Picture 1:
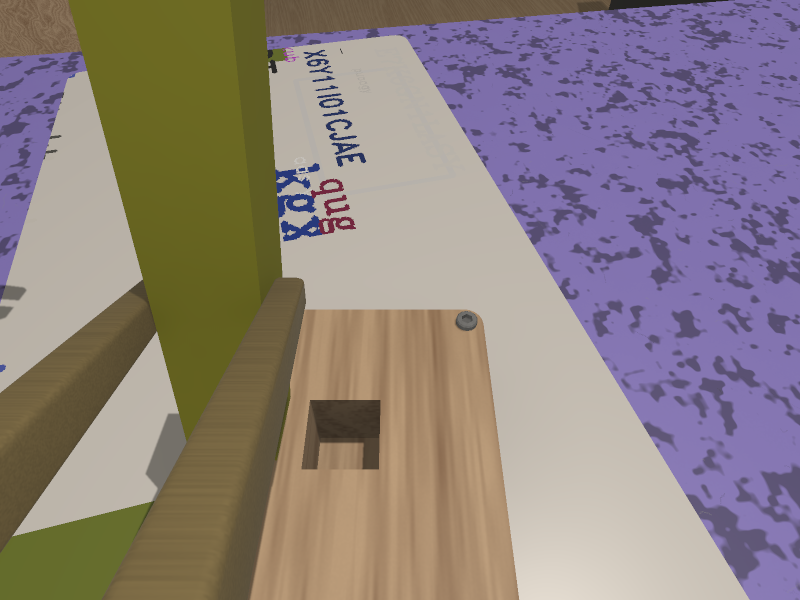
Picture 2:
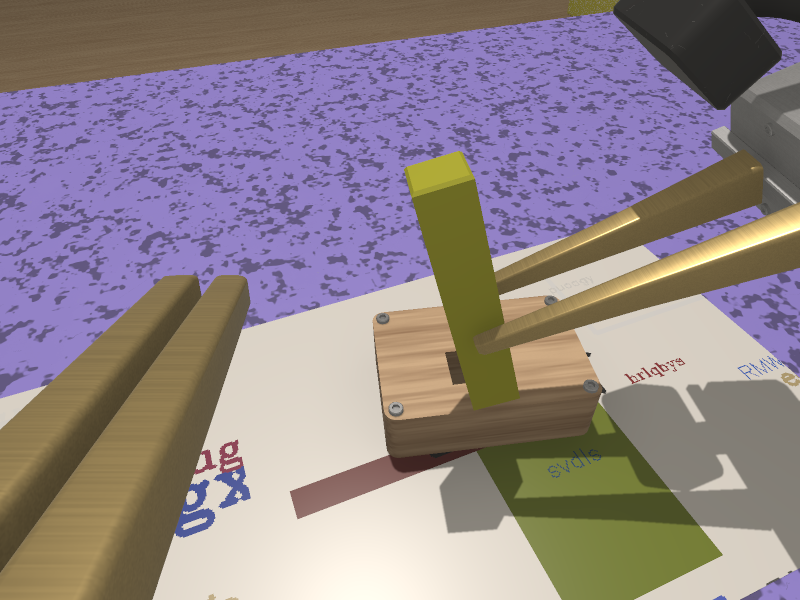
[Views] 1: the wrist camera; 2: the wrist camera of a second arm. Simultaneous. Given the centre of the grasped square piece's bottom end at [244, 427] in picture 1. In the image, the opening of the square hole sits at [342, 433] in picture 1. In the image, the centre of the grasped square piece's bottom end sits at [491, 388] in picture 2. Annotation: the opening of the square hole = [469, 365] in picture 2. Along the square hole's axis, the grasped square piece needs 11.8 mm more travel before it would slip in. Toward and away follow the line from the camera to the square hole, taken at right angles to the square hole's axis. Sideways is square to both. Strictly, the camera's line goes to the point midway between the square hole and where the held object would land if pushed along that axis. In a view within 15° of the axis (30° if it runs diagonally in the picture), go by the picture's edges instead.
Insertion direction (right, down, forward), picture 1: [0.00, 0.64, 0.77]
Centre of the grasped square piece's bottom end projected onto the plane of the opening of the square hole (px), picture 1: [254, 446]
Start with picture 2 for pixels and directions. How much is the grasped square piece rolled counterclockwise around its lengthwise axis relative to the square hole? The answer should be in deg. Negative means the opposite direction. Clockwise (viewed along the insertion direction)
0
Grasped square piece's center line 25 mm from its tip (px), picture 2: [481, 350]
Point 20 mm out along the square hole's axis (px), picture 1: [335, 398]
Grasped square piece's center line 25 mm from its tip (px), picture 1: [233, 356]
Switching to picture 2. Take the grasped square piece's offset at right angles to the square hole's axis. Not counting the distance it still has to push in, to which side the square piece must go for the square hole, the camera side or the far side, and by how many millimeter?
To the far side, 21.4 mm.
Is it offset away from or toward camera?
Toward
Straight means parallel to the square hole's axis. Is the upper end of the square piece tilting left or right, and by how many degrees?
Left, 14 degrees
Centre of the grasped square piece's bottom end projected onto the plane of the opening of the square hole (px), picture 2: [489, 404]
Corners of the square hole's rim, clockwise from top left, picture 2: [444, 352], [485, 347], [495, 379], [452, 384]
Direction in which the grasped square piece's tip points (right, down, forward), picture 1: [-0.08, 0.79, 0.60]
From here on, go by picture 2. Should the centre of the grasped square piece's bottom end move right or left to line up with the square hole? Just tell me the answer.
Left
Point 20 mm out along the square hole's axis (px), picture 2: [472, 337]
